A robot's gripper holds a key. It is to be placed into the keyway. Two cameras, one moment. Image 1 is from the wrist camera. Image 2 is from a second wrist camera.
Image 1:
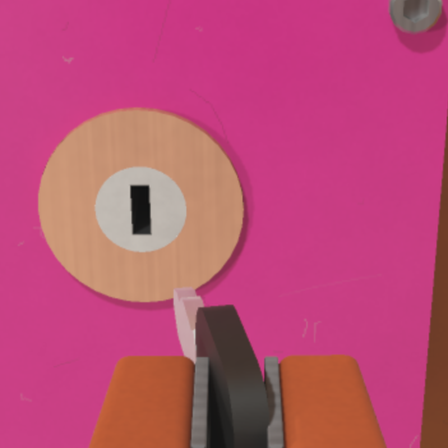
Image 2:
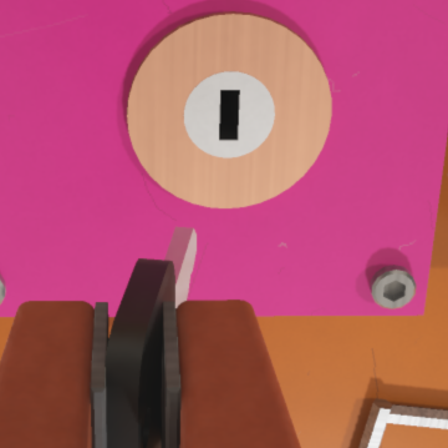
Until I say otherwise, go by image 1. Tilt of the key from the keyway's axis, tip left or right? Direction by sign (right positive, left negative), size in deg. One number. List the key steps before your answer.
Tip at (182, 295)
30 mm back along its center line: (229, 433)
If it were straight, that would be at (170, 439)
The difference has a component of 57.4 px right
At about 10.73 px/mm, that's 57.4 / 10.73 = 5.3 mm
Its tail end leans asin(5.3 / 30) = 10° that way, so its tip points left
Final answer: -10
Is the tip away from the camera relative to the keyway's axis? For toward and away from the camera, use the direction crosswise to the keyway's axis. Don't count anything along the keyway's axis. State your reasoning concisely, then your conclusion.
Image 1: tip at (182, 295), keyway at (140, 210)
Image 2: tip at (187, 242), keyway at (229, 115)
Let g be the gap along the axis, d the offset away from image 1's camera, and s the offset to the right in image 1
s ≈ 6.7 mm
In image 1 it looks 8.7 mm out along the axis: 0.39 g + 0.92 d - 0.05 s = 8.7
In image 2 it looks 13.4 mm out along the axis: 0.35 g - 0.87 d - 0.35 s = 13.4
Solving: g = 33.8 mm, d = -4.5 mm
Final answer: No
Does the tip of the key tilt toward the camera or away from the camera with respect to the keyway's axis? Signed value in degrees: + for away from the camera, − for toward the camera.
+2
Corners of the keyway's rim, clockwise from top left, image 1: (129, 184), (149, 184), (151, 234), (132, 234)
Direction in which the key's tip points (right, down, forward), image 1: [-0.17, -0.46, 0.87]
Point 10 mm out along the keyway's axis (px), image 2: (234, 141)
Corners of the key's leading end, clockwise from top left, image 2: (179, 233), (196, 235), (196, 251), (178, 249)
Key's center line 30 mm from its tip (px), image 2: (143, 383)
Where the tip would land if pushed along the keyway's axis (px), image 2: (177, 137)
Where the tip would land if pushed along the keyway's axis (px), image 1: (191, 188)
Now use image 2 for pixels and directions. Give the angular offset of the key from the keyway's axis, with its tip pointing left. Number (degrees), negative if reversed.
-10
